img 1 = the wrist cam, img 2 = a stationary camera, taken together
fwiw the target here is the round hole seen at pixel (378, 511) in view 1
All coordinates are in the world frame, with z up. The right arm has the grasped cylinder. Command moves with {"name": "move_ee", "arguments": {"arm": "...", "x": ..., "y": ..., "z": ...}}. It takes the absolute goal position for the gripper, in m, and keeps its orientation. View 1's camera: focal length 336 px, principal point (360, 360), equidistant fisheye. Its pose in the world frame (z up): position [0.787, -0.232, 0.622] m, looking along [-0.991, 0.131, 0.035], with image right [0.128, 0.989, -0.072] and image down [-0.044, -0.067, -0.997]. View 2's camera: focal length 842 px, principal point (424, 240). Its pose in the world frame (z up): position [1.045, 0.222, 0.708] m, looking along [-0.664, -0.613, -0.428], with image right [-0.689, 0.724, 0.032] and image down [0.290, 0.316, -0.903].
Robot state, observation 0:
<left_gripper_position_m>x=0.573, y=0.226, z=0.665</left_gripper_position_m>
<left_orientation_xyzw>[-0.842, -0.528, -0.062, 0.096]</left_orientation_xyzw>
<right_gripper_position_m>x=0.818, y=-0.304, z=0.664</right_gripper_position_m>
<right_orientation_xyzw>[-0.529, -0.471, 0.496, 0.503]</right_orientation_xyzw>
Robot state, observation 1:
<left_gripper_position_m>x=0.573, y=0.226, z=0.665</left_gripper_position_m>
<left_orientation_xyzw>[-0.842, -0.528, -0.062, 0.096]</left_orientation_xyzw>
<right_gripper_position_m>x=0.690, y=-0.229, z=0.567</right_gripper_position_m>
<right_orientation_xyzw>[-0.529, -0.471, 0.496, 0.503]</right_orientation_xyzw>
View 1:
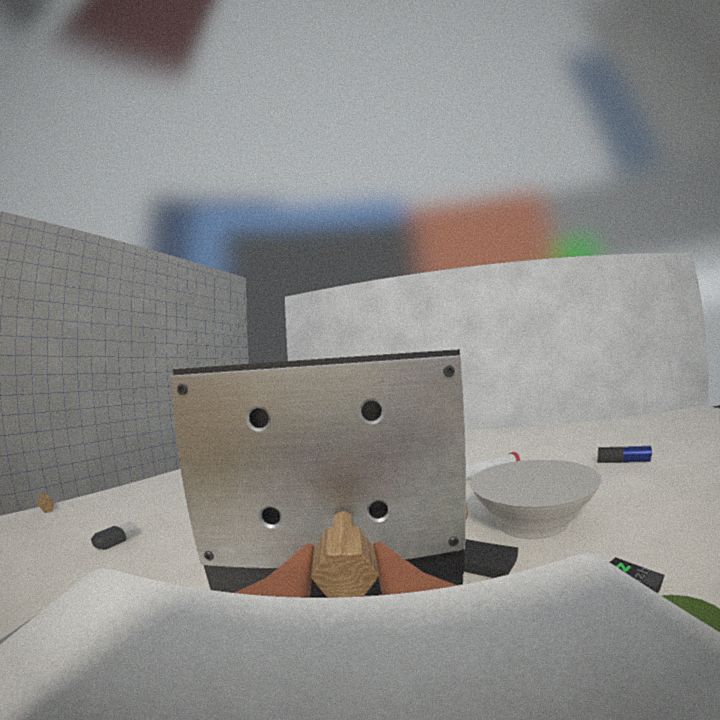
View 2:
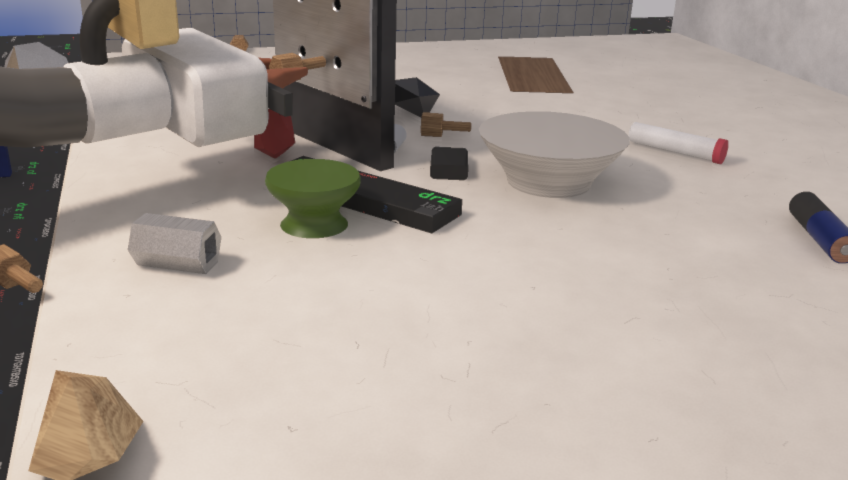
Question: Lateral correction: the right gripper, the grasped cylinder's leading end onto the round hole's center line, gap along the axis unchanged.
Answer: {"name": "move_ee", "arguments": {"arm": "right", "x": 0.691, "y": -0.215, "z": 0.569}}
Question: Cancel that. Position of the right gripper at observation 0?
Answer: x=0.818, y=-0.304, z=0.664
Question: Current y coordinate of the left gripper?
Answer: 0.226 m
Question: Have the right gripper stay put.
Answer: {"name": "move_ee", "arguments": {"arm": "right", "x": 0.690, "y": -0.229, "z": 0.567}}
